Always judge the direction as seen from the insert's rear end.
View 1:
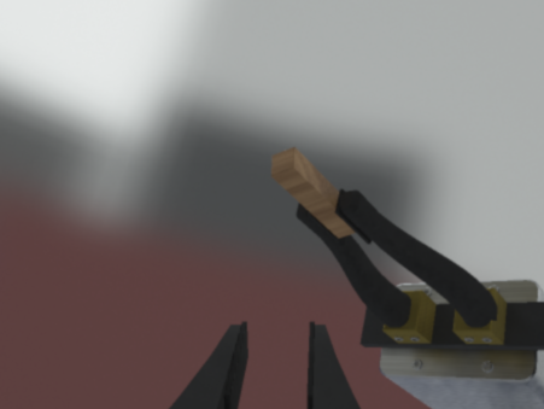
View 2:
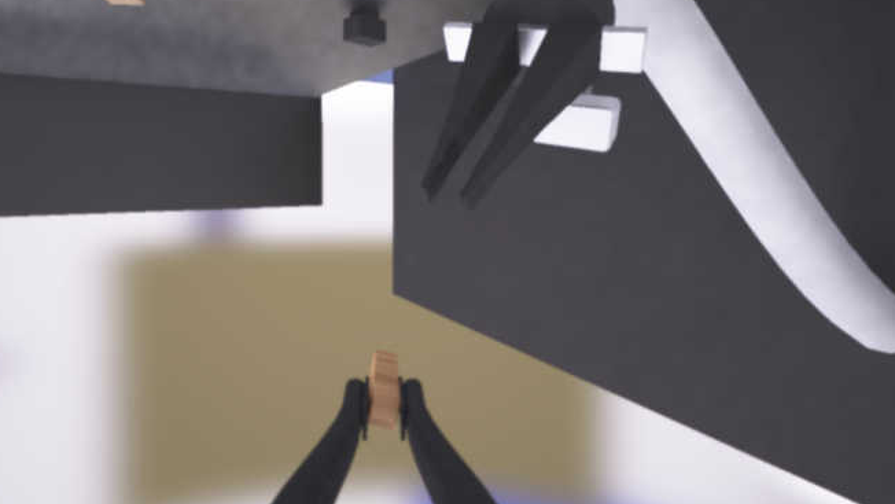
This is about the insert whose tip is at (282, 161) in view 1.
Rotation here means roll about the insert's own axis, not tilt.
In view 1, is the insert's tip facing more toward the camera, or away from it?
Toward
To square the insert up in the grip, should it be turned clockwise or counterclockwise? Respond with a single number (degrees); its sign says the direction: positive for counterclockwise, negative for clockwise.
+14
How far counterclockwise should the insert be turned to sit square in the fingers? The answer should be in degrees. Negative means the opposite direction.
+14
